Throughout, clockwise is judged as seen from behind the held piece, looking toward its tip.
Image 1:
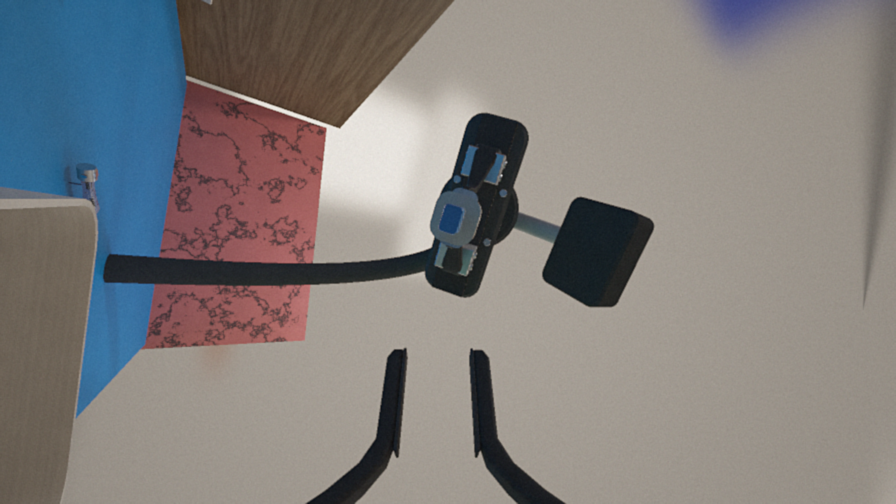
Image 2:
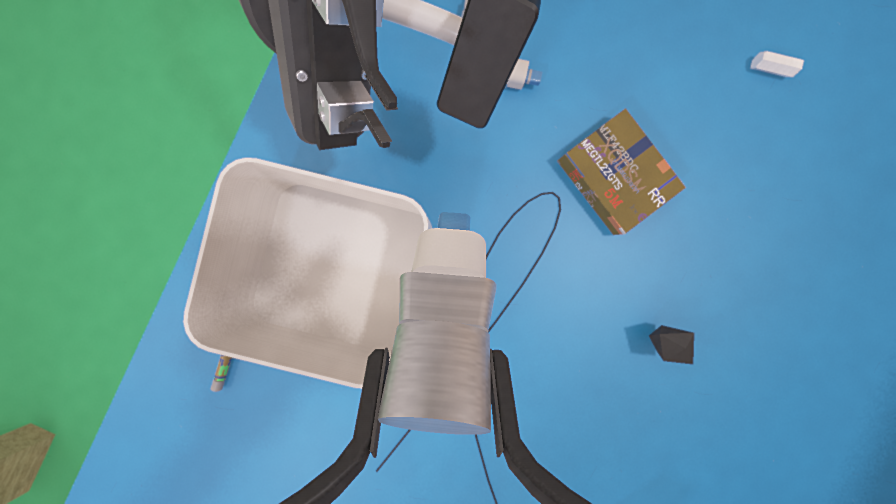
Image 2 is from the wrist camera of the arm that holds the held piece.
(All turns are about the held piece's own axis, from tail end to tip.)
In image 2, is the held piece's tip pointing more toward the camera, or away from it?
away
